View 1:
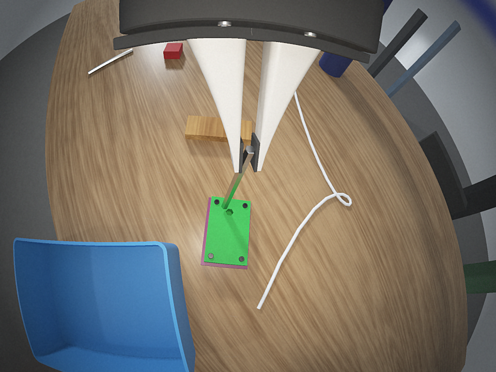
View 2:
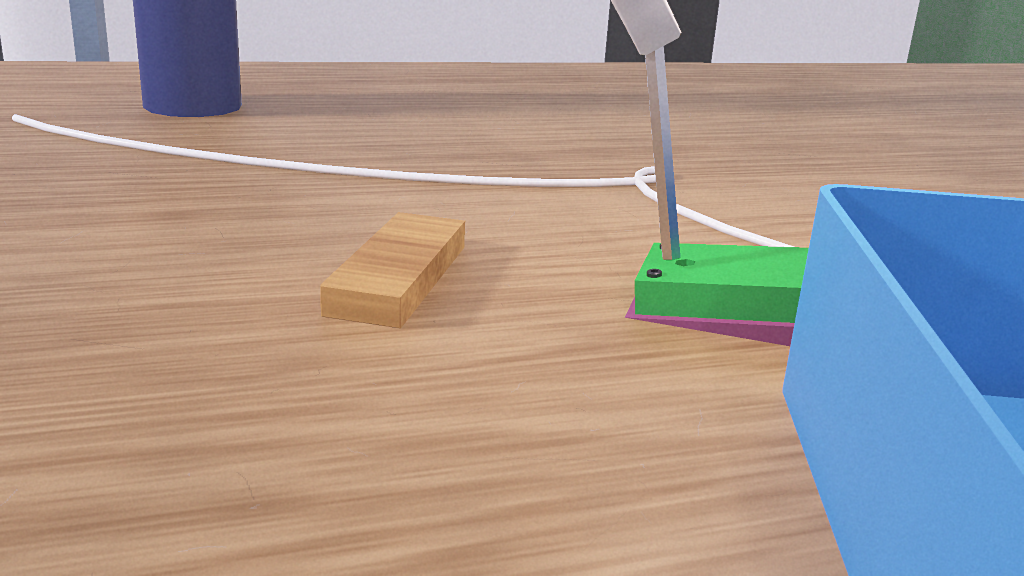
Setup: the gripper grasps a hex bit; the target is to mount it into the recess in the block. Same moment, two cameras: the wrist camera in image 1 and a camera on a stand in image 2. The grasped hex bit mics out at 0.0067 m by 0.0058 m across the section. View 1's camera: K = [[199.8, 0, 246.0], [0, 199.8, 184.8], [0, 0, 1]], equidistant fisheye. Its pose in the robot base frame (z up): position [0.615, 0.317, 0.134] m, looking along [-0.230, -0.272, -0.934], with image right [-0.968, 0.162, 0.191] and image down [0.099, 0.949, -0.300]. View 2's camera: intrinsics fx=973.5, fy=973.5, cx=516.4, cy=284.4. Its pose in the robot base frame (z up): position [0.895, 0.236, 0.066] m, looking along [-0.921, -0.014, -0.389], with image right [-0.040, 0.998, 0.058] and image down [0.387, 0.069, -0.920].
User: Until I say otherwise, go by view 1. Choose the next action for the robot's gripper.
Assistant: Tilt the hex bit's back end 3° left and 5° to the near side, pivoting on its leading end. Roll it 12° clockwise, as seen from its back end. Move the hex bit 0.006 m right and 0.002 m to the near side. Then push it straight in.
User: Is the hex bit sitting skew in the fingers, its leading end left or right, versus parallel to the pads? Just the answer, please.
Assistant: Left
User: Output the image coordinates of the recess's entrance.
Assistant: (229, 212)
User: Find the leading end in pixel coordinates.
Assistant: (224, 206)
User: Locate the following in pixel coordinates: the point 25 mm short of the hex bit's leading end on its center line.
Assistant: (229, 194)
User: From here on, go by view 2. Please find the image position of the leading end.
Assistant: (671, 258)
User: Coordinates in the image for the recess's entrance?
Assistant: (685, 262)
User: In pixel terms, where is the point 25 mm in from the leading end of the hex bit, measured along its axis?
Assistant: (665, 183)
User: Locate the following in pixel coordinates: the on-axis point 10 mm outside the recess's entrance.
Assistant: (685, 234)
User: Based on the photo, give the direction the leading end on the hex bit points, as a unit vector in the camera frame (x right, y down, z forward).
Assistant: [0.12, 0.96, 0.27]
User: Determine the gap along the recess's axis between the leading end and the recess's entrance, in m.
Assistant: 0.003
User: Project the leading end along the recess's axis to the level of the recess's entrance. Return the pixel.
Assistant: (671, 267)
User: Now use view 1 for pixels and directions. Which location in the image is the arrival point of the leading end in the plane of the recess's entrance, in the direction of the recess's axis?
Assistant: (224, 207)
